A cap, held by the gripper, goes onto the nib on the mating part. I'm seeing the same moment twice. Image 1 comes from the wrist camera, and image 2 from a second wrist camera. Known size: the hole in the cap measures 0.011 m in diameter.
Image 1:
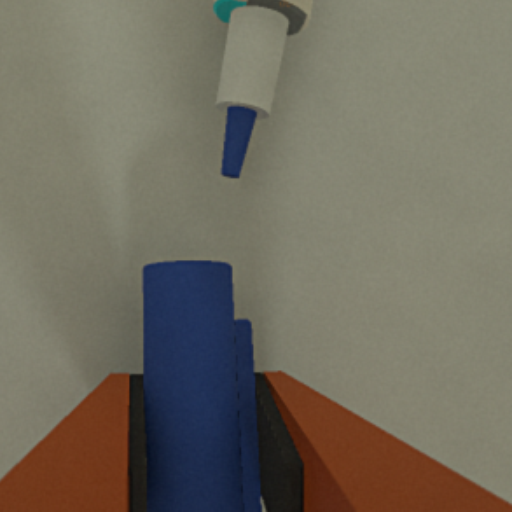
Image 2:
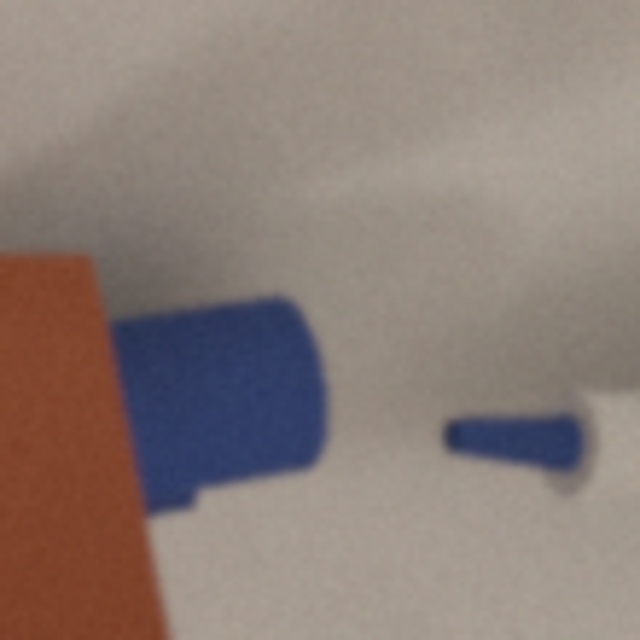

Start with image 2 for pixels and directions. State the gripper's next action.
Tilt the cap's rear end 13° toward the top of the picture and 4° to the near side, pivoting on its leading end. Shift the cap 3.3 mm toward the bottom of the picture and 1.9 mm to the far side. Then guide it straight on.
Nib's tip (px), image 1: [230, 176]
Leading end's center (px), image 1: [187, 265]
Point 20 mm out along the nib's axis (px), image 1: [205, 306]
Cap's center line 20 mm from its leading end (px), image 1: [191, 409]
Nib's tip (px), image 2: [451, 436]
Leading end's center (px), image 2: [295, 382]
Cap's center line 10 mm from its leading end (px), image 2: [170, 402]
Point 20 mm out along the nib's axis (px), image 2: [219, 420]
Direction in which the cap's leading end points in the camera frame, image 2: [0.95, -0.13, 0.30]
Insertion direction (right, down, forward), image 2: [0.93, 0.10, 0.34]
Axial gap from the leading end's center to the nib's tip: 14.8 mm
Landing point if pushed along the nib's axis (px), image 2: [466, 395]
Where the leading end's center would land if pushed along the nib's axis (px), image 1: [206, 170]
